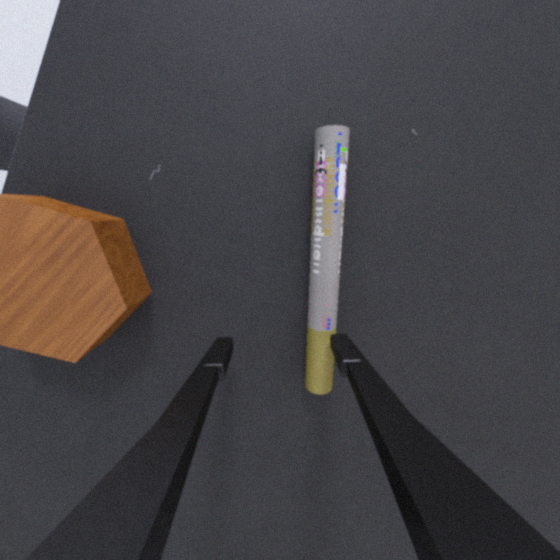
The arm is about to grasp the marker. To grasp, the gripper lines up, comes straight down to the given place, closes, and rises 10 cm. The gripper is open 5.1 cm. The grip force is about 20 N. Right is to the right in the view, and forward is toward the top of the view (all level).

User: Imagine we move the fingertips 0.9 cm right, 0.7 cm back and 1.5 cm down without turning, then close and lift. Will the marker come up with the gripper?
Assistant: Yes.
